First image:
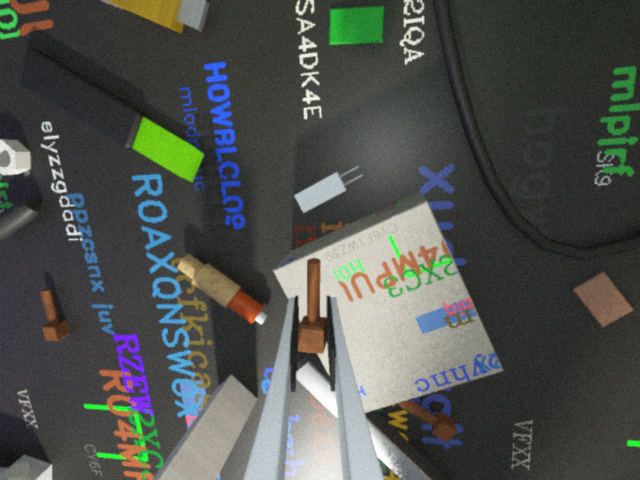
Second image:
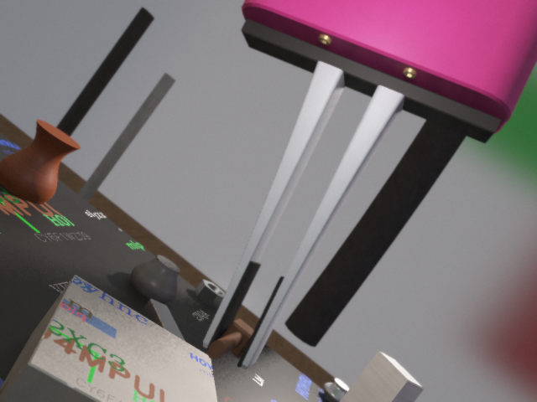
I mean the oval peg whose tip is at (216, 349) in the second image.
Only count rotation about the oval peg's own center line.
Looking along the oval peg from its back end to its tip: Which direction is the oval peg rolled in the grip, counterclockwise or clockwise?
Counterclockwise
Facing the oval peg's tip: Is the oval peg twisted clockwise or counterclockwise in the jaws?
Clockwise
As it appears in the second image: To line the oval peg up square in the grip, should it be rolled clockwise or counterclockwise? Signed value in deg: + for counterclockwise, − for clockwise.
11.4
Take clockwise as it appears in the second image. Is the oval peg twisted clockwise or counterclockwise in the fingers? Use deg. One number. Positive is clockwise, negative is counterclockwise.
11.4
